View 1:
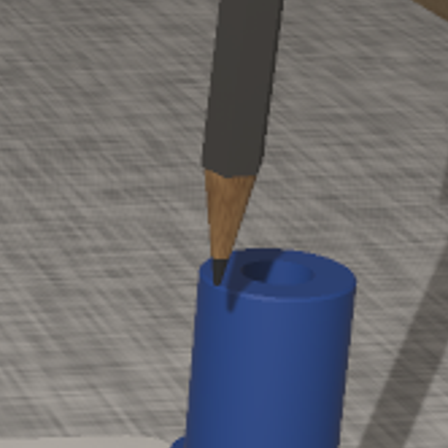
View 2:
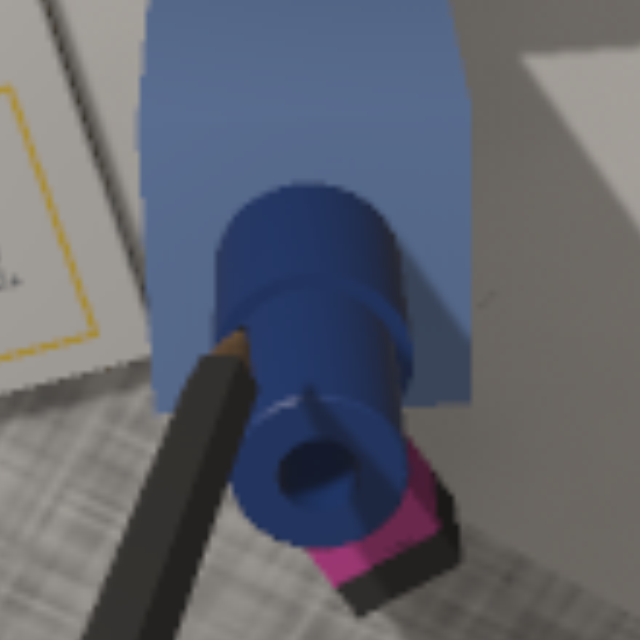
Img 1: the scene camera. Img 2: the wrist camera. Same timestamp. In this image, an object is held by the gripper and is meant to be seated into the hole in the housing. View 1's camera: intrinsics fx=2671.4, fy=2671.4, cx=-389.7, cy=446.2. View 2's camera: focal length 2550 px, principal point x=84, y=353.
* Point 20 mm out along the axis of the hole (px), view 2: x=324, y=575
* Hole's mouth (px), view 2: x=319, y=475
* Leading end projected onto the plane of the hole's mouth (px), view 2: x=243, y=304
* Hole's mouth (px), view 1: x=277, y=272
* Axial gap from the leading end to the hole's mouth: 5 mm
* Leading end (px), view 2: x=243, y=327
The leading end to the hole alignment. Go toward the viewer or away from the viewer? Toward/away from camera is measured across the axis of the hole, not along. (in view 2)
Away
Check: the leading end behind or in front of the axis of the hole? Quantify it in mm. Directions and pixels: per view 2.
21 mm in front
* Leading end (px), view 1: x=217, y=284
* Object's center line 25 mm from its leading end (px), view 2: x=208, y=422
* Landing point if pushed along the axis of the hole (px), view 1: x=213, y=326
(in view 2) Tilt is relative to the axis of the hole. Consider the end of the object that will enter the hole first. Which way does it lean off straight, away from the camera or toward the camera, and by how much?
Away from the camera, 7°
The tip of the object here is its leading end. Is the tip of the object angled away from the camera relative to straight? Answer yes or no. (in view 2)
yes
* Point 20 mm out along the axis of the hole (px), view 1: x=292, y=120
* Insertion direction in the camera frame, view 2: [0.05, -0.47, 0.88]
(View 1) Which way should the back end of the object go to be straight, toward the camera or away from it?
Away from the camera, by 10°.
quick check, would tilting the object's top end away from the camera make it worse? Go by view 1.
no
